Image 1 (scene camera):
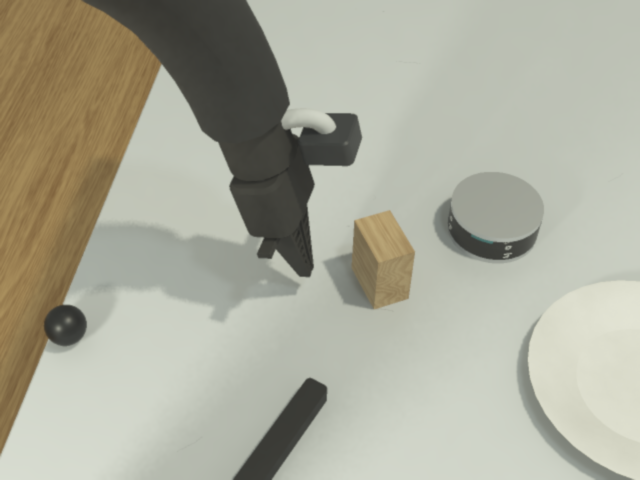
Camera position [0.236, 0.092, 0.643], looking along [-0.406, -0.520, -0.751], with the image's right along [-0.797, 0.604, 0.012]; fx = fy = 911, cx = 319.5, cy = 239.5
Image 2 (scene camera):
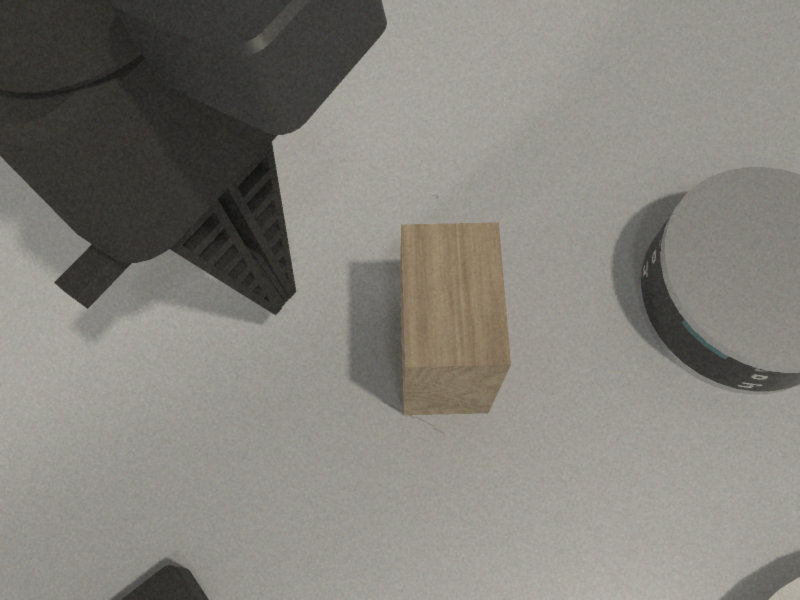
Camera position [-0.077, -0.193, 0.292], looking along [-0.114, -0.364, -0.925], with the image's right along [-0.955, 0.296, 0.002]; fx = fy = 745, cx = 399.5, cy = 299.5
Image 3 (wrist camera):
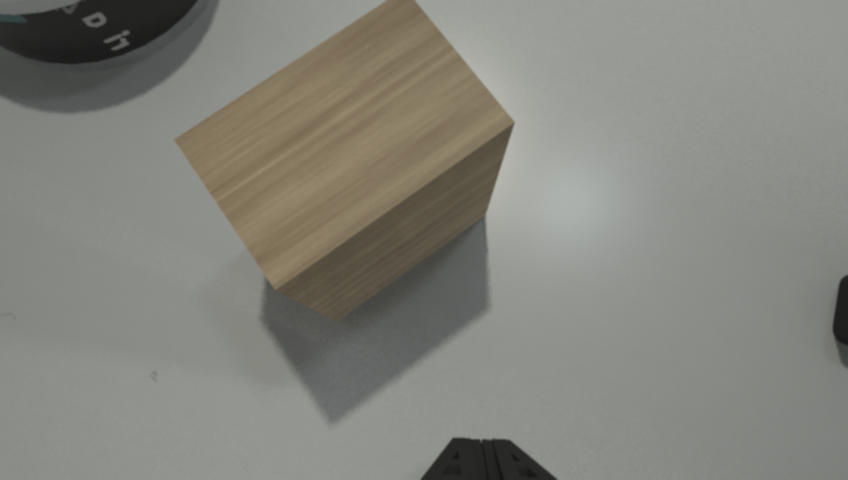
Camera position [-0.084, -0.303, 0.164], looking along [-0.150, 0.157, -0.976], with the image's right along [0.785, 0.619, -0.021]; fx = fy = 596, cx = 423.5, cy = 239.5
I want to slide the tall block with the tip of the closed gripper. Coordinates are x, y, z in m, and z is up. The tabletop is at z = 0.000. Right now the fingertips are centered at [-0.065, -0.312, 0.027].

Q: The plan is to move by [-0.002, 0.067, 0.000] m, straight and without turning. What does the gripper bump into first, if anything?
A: Nothing

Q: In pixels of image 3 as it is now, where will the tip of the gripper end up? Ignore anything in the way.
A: [645, 220]
